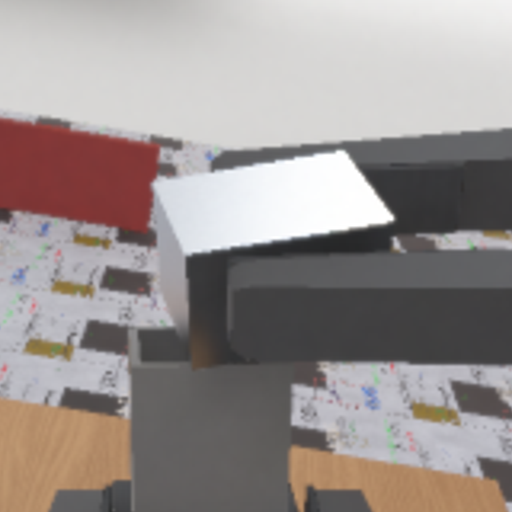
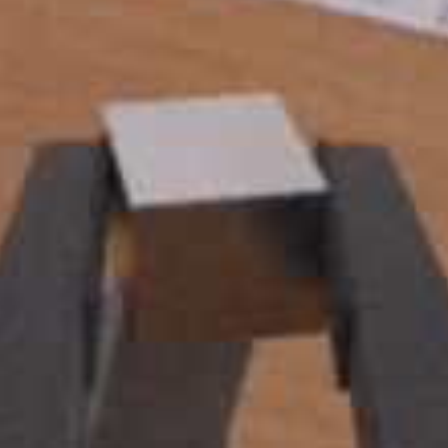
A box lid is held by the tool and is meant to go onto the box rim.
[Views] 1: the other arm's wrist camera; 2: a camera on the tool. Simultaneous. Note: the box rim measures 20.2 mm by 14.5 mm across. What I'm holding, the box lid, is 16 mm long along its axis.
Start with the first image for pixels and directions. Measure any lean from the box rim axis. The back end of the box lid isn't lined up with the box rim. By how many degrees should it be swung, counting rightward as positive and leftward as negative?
+3°

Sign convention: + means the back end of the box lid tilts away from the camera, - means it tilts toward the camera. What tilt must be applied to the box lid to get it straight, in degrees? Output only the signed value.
+13

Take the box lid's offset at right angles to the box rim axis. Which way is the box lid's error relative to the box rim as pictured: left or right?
Right

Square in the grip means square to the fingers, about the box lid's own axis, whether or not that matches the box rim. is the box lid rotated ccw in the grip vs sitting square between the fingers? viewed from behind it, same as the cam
yes

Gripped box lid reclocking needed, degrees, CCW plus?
-9°

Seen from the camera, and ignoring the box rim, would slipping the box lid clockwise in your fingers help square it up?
Yes

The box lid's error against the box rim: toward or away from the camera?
Away

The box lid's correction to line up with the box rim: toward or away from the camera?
Toward

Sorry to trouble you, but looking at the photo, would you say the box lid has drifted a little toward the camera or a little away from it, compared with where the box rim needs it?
away

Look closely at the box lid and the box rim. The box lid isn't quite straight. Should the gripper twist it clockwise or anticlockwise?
clockwise
